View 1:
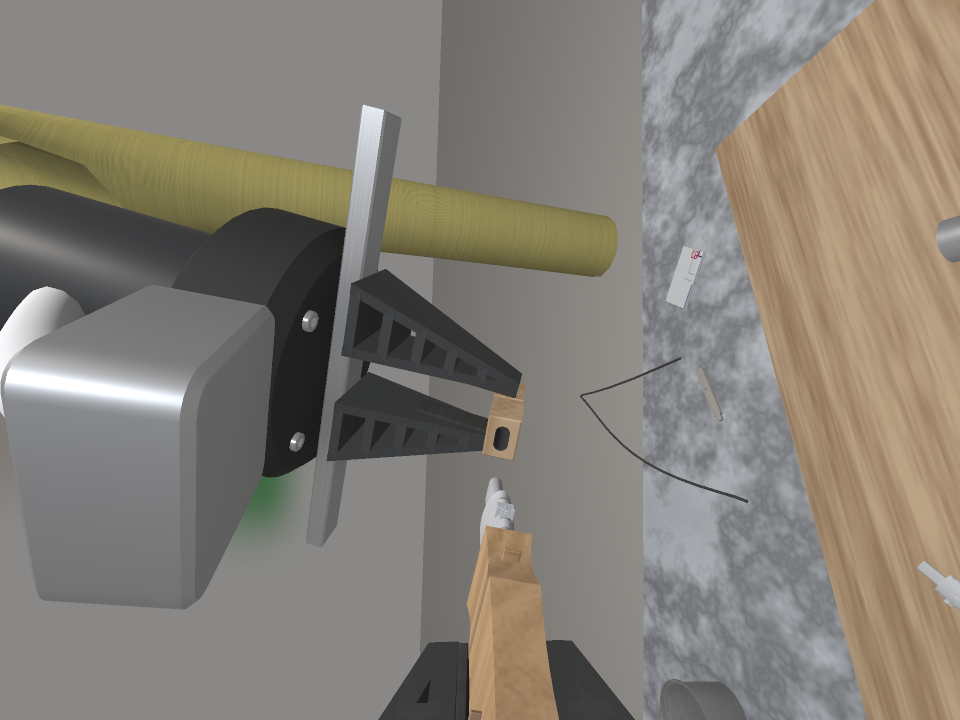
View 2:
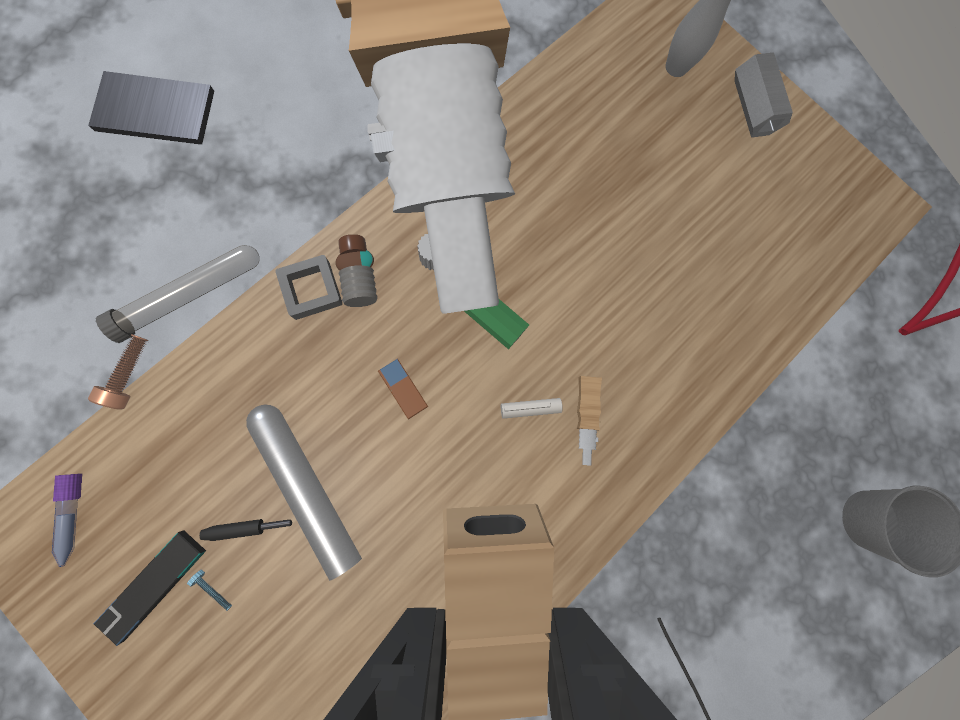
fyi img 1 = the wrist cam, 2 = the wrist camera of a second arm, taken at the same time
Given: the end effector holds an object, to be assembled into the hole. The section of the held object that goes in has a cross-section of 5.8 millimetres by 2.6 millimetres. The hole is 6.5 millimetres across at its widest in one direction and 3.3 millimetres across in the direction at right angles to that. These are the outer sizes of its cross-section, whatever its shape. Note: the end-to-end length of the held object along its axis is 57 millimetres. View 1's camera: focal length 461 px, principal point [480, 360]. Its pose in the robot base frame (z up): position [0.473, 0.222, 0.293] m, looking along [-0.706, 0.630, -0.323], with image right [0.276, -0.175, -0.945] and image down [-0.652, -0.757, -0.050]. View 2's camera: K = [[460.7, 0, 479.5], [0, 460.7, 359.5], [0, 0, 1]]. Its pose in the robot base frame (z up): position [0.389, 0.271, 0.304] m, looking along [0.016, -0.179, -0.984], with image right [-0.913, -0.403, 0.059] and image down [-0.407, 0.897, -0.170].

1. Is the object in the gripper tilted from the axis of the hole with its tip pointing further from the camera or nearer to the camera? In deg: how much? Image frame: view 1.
8° further
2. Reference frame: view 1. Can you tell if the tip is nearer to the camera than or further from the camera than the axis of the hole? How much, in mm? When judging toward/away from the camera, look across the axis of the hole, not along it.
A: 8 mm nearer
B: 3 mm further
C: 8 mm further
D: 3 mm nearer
D
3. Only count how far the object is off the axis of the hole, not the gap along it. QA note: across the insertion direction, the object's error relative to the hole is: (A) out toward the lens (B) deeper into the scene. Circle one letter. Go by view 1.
A
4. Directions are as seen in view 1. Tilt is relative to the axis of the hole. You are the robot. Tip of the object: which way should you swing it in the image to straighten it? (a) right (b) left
a
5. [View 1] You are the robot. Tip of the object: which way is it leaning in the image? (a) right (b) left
b
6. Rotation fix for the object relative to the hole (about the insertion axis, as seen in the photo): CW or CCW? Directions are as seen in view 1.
CCW
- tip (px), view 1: [493, 490]
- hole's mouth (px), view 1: [501, 438]
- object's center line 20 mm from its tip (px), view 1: [497, 557]
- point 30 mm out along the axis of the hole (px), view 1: [486, 520]
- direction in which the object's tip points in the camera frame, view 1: [0.00, -0.24, 0.97]
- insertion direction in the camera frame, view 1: [0.14, -0.35, 0.93]
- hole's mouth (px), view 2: [494, 524]
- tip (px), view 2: [470, 309]
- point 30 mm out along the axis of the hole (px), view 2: [496, 247]
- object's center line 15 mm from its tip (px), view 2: [446, 150]
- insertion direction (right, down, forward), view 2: [0.00, 0.97, 0.25]
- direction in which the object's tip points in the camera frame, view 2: [0.15, 0.98, 0.14]
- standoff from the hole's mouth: 24 mm
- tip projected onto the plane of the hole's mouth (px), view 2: [472, 524]
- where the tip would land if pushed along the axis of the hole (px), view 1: [504, 430]
